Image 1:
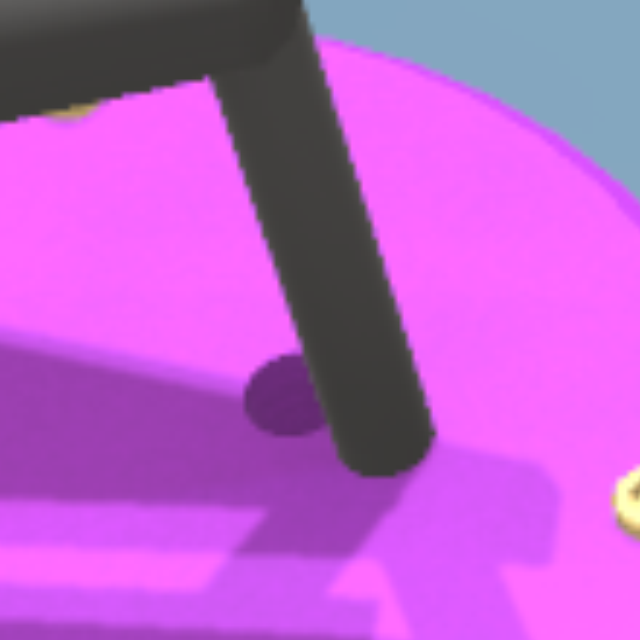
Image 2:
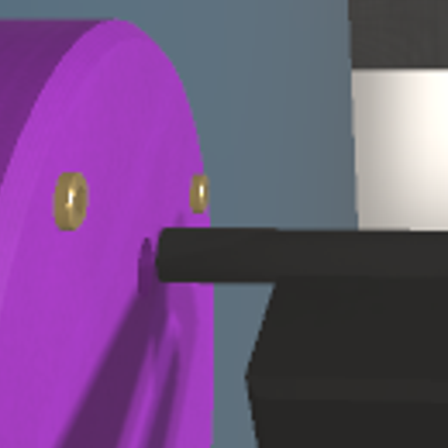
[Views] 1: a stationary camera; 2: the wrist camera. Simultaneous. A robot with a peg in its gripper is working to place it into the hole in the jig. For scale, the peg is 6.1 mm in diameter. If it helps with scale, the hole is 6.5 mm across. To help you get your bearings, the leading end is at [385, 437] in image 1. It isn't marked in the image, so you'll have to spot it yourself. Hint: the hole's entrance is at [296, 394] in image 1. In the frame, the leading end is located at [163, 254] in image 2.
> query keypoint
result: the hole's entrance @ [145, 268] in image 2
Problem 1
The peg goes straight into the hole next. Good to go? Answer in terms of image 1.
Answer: Not yet. Move the peg 4.5 mm left and 5.3 mm away from the camera. Then push it straight in.
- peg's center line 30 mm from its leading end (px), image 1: [280, 115]
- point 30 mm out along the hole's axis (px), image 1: [203, 78]
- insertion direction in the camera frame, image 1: [0.03, 0.62, 0.78]
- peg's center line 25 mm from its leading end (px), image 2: [388, 257]
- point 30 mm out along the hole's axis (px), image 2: [429, 268]
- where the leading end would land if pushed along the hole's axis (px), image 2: [161, 254]
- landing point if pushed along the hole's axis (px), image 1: [386, 440]
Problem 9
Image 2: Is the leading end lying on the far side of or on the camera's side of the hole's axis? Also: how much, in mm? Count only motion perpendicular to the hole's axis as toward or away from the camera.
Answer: far side, 6.8 mm
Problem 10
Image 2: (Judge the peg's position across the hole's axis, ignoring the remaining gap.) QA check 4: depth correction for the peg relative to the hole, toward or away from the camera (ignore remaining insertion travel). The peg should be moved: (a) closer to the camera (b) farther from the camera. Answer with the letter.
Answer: a
